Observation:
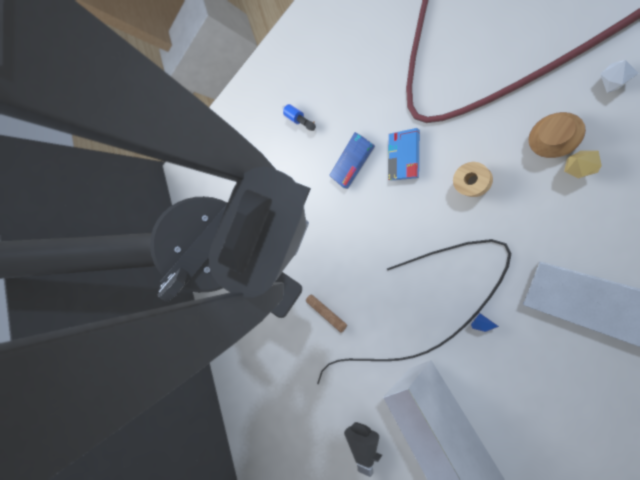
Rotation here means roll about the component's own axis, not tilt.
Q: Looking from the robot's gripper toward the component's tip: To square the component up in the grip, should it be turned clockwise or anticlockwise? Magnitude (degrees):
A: 23 degrees anticlockwise
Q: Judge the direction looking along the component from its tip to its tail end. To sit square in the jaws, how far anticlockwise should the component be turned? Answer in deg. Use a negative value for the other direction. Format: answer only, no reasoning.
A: -23
